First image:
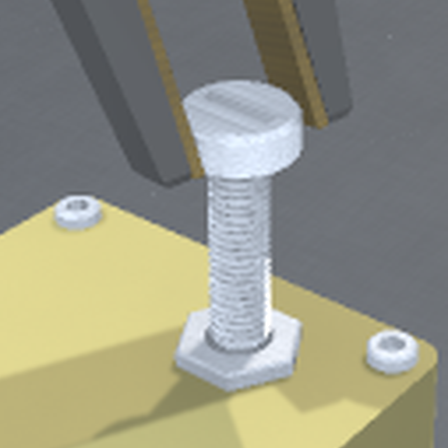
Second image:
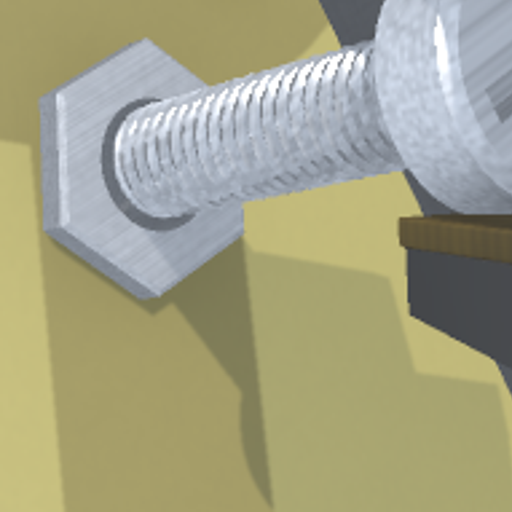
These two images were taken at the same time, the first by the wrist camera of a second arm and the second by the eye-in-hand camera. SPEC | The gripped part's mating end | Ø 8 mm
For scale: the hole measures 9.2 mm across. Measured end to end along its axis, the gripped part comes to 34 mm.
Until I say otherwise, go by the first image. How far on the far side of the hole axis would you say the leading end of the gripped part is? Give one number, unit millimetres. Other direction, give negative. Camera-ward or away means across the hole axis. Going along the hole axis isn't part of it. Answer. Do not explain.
0
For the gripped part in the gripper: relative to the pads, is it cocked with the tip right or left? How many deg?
Left, 9°
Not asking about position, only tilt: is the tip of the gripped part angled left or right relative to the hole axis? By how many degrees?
Left, 1°
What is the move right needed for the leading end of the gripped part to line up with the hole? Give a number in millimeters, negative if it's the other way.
0
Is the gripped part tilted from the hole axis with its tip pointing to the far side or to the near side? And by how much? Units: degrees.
Far side, 2°
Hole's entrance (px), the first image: (239,335)
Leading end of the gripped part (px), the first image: (239,332)
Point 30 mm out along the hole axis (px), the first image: (234,136)
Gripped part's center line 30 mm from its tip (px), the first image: (239,137)
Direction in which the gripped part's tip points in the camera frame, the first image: [-0.03, 0.86, 0.51]
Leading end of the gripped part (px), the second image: (156,162)
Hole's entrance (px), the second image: (156,164)
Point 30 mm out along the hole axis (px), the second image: (474,86)
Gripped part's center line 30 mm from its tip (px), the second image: (487,79)
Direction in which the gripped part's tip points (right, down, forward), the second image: [-0.62, 0.22, 0.76]
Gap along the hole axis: 0 mm
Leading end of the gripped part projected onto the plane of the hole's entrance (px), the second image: (154,162)
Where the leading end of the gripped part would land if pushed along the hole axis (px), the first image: (239,334)
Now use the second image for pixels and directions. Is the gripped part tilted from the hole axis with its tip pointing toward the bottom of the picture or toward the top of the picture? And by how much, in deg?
0°
